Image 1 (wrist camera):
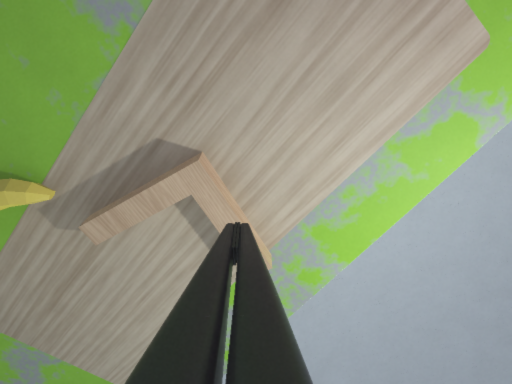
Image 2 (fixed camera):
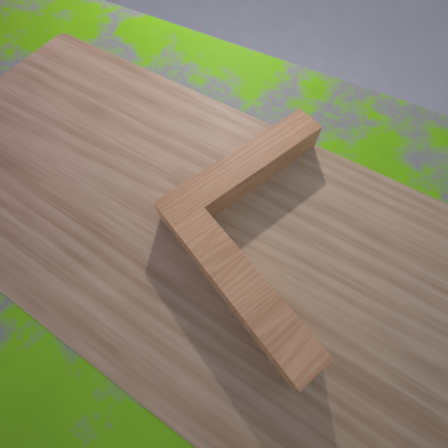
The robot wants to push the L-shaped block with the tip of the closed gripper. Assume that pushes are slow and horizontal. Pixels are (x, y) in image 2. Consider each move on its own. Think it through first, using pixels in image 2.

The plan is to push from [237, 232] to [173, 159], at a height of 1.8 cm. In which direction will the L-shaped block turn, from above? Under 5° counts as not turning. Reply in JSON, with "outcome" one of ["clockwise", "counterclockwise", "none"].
Center of mass: [243, 220]
Looking along the push, its line passes 1.2 cm left of the center of mass.
Pushing on the left turns it clockwise.
Answer: {"outcome": "clockwise"}

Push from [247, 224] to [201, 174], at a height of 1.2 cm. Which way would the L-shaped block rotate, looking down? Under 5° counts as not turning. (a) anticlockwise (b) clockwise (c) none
Center of mass: [243, 220]
Looking along the push, its line passes 0.1 cm right of the center of mass.
That leaves almost no lever to turn it.
Answer: c

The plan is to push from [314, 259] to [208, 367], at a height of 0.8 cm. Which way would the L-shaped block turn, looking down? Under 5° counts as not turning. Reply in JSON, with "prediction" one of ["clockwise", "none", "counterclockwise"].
Center of mass: [243, 220]
Looking along the push, its line passes 6.0 cm left of the center of mass.
Pushing on the left turns it clockwise.
Answer: {"prediction": "clockwise"}
